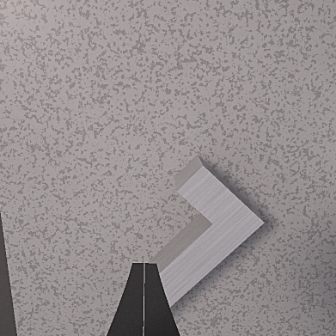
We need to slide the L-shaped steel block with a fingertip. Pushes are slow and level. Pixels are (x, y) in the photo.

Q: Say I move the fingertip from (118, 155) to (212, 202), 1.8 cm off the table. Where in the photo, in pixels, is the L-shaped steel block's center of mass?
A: (191, 241)

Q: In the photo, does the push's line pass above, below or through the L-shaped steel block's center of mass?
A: Above it

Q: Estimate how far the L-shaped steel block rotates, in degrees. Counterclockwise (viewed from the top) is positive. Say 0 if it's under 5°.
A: -22
